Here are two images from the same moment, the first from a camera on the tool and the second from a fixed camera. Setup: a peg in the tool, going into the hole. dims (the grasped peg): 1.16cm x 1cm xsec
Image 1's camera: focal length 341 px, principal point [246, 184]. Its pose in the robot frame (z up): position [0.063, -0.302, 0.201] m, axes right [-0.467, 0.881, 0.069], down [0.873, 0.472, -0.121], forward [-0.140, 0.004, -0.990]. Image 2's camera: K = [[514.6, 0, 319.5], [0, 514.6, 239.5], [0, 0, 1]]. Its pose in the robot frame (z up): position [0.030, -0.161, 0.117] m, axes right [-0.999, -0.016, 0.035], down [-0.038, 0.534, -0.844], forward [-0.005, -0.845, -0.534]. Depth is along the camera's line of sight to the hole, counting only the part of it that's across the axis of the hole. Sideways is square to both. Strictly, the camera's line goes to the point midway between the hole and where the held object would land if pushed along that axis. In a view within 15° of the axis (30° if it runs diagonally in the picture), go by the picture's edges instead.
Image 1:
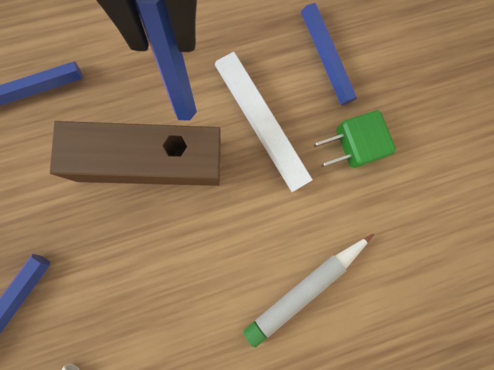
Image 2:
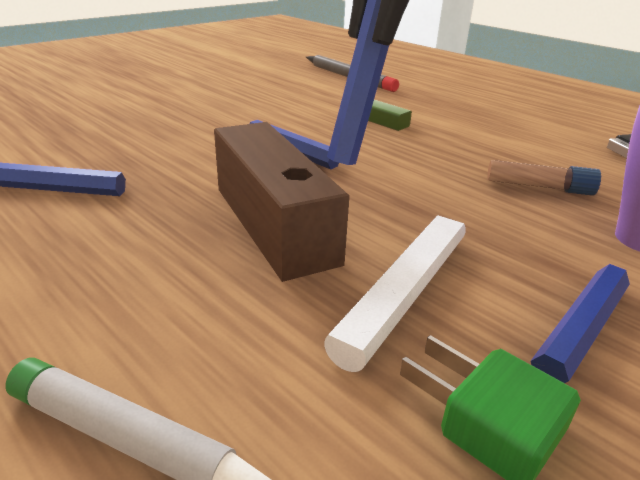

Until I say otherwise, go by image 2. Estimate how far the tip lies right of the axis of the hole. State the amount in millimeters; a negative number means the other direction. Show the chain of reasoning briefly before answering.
Tip at [341, 160], hole at [297, 173]
Gap along the axis ≈ 4.9 mm
Pushed straight in, it lands at [340, 172]
Its miss has a component of 43.0 px right
Scale that way ≈ 2.58 px/mm
Offset = 43.0 / 2.58 = 16.7 mm
Answer: 16.7
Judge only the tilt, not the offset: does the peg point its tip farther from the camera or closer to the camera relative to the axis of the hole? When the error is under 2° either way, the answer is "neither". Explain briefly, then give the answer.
If it were straight, the peg would be seen about 67° from end-on
It's seen about 79° from end-on
Its tail end leans 79 - 67 = 12° farther from the camera, so its tip points closer to the camera
Answer: Closer
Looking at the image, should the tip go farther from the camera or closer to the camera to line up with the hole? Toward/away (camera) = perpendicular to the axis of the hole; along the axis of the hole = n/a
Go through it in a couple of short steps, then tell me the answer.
Image 2: tip at [341, 160], hole at [297, 173]
Image 1: tip at [185, 111], hole at [175, 145]
Let g be the gap along the axis, d the offset away from image 2's camera, and s the offset to the right in image 2
s ≈ 16.7 mm
In image 2 it looks 5.3 mm out along the axis: 0.91 g + 0.42 d - 0.02 s = 5.3
In image 1 it looks 12.0 mm out along the axis: 0.27 g + 0.83 d + 0.5 s = 12.0
Solving: g = 4.9 mm, d = 2.8 mm
Answer: Closer
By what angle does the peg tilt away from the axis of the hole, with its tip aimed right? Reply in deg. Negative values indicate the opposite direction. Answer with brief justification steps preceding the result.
Tip at [341, 160]
30 mm back along its center line: [362, 81]
If it were straight, that would be at [346, 82]
The difference has a component of 17.5 px right
At about 2.78 px/mm, that's 17.5 / 2.78 = 6.3 mm
Its tail end leans asin(6.3 / 30) = 12° that way, so its tip points left
Answer: -12
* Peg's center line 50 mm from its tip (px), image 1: [160, 29]
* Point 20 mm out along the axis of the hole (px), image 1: [168, 135]
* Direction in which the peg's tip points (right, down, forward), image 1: [0.01, 0.39, 0.92]
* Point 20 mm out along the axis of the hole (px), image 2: [298, 123]
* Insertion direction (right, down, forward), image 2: [-0.04, 0.84, 0.53]
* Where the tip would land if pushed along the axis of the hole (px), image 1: [186, 114]
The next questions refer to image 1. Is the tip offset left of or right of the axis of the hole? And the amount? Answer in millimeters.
Right, 11.4 mm
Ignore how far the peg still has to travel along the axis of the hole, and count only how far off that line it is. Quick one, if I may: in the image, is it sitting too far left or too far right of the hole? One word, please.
right
